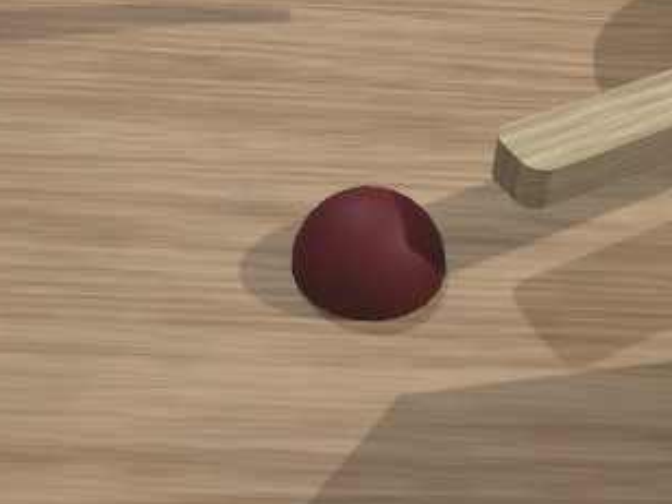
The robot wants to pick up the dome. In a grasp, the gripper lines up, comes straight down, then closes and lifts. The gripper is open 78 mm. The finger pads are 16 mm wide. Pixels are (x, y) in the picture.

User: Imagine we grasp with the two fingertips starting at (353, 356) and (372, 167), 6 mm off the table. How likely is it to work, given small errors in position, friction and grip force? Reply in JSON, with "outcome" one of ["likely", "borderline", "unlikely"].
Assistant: {"outcome": "likely"}
